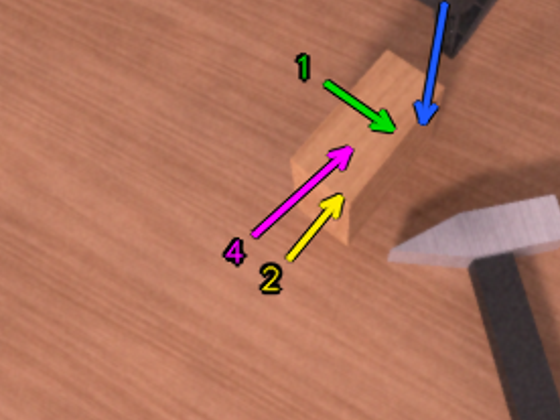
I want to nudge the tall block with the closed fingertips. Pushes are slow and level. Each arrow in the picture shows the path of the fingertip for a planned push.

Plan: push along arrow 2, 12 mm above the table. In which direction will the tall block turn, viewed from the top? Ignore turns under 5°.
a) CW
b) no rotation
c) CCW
b
